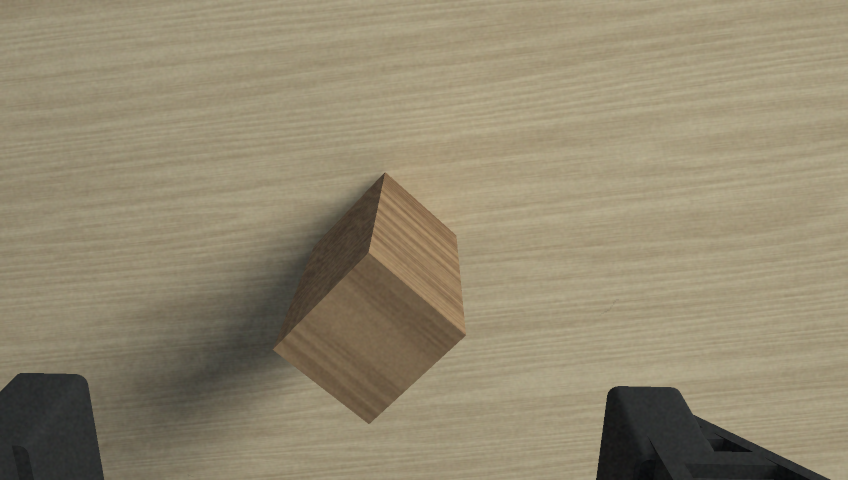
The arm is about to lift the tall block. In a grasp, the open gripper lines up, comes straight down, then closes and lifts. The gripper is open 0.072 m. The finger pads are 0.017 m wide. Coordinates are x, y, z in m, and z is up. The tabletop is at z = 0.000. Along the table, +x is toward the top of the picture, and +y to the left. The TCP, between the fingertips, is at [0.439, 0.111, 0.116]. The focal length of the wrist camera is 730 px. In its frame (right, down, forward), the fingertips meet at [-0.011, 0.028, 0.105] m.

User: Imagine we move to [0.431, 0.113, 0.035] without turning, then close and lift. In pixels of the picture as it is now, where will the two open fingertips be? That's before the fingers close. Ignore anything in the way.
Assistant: [235, 263] and [521, 269]

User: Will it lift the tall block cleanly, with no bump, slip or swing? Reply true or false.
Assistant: true

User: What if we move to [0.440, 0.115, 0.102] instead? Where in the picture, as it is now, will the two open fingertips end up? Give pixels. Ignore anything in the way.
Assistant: [111, 372] and [559, 382]
